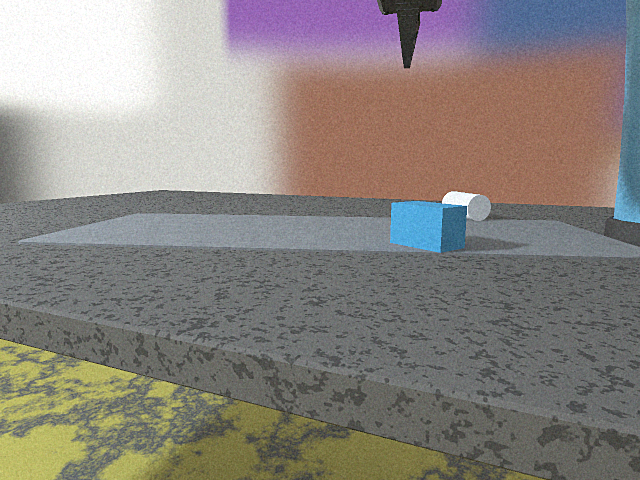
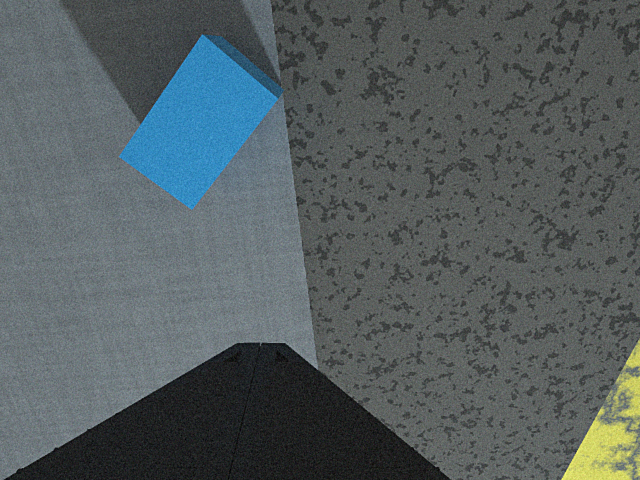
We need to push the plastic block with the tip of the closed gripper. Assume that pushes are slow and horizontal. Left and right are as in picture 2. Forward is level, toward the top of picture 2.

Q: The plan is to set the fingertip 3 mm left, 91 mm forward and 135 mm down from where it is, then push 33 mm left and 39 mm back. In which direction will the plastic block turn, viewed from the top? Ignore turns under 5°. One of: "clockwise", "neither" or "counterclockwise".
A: counterclockwise
